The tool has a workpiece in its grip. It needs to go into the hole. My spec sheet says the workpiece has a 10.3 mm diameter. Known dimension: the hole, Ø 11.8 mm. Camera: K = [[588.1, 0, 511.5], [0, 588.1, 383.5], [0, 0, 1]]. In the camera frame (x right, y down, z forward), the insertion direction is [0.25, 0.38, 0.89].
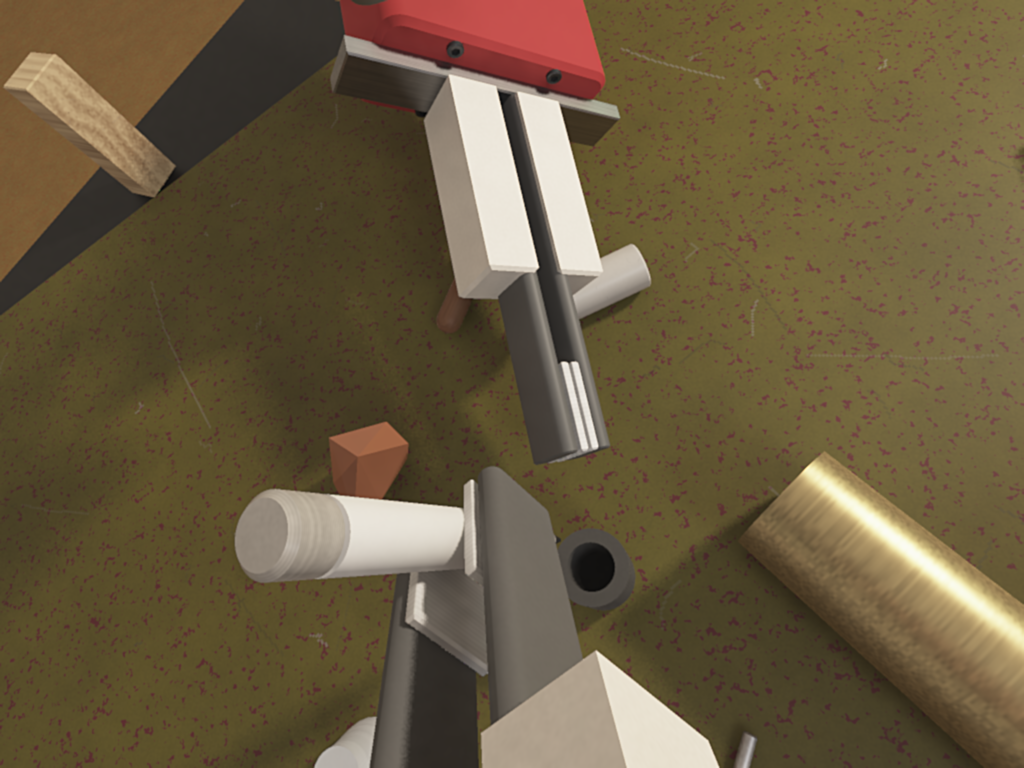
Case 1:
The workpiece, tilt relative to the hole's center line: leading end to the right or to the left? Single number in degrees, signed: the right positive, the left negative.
+12

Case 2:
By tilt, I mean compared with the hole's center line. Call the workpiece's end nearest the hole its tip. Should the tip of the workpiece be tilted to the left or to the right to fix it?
The tip should be tilted to the left.

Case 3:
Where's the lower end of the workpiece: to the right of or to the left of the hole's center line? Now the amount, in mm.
6.7 mm left

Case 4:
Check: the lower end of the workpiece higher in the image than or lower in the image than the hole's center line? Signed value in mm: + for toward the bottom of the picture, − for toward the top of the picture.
-5.9

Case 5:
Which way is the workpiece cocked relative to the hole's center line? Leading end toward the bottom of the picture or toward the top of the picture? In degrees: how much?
7° up

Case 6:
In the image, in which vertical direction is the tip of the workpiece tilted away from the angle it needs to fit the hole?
Up

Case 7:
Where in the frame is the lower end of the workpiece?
x=559, y=539

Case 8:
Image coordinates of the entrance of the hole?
x=591, y=566

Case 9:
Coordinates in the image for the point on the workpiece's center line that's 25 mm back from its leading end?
x=513, y=539

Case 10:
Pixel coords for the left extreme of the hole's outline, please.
x=567, y=567

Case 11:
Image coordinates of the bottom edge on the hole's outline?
x=592, y=592

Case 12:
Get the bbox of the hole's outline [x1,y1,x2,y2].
[567, 542, 615, 591]

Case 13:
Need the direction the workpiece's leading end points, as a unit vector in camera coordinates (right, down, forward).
[0.45, 0.24, 0.86]

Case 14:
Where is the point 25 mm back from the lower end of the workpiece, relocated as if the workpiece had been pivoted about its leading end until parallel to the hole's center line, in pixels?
x=537, y=522
